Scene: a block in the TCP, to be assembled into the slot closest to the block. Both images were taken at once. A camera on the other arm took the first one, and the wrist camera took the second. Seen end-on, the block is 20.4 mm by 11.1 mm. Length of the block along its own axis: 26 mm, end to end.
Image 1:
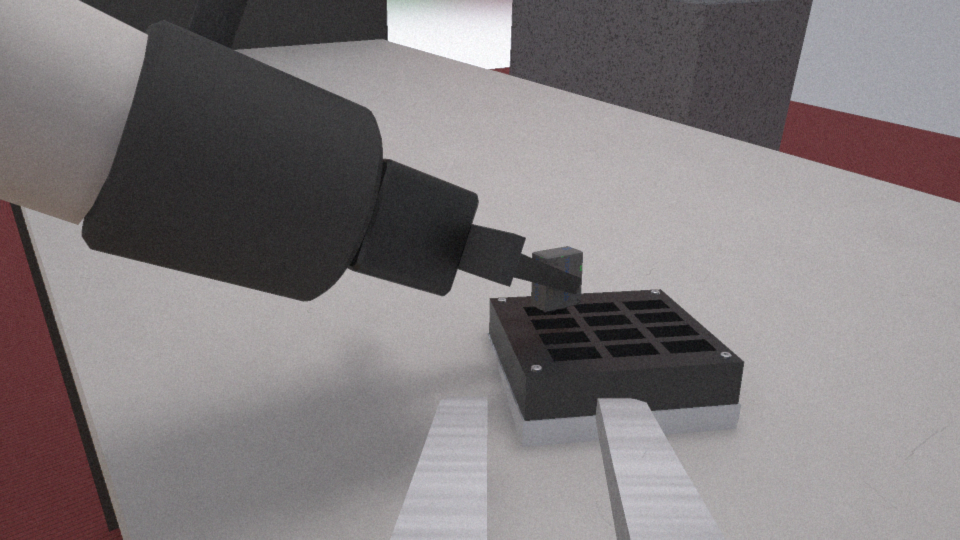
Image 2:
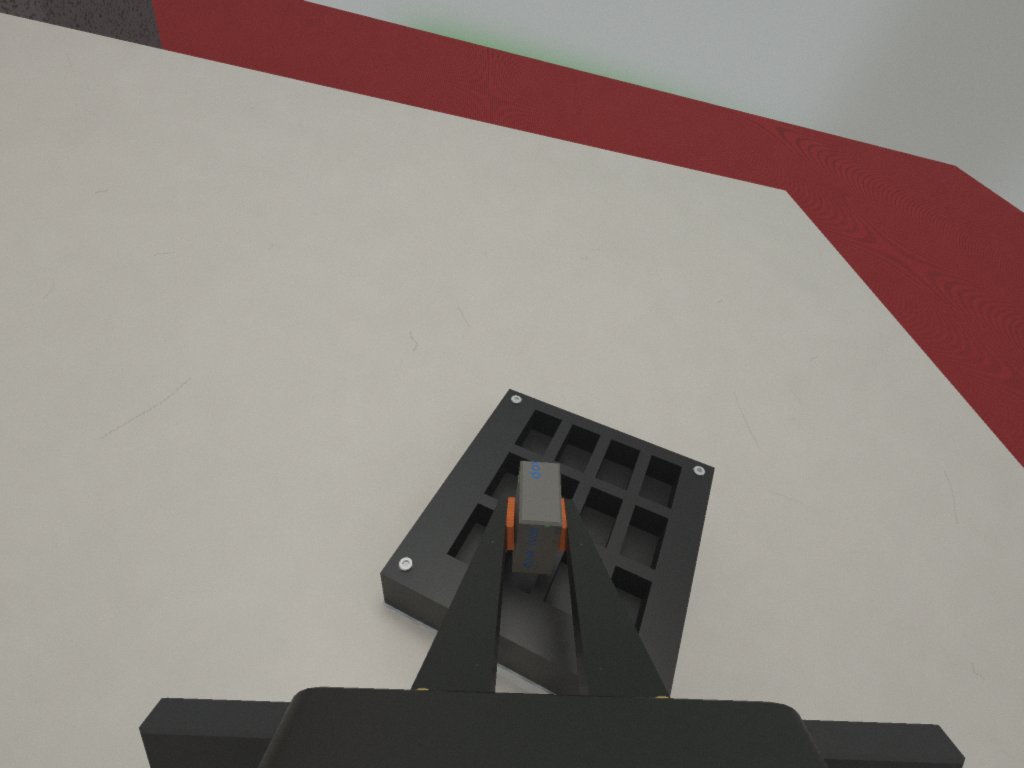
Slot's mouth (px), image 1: (555, 323)
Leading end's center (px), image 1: (555, 305)
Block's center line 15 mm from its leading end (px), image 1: (556, 274)
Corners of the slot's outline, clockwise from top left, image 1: (530, 319), (573, 317), (580, 327), (535, 329)
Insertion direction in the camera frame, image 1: [0.00, 0.95, 0.32]
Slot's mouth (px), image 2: (525, 556)
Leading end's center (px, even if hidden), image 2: (531, 542)
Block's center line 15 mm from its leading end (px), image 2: (536, 513)
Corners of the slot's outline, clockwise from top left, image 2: (521, 522), (555, 537), (529, 594), (493, 577)
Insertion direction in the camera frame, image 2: [-0.10, 0.73, 0.67]
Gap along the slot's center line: 9.5 mm
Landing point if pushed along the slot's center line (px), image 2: (527, 558)
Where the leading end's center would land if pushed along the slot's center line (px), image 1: (555, 324)
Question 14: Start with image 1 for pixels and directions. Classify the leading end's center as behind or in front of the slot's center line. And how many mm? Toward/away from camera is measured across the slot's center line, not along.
0.9 mm in front
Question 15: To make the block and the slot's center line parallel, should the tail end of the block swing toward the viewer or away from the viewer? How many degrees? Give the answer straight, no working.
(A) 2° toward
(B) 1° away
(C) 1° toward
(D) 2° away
A
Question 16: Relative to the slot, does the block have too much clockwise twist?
No.
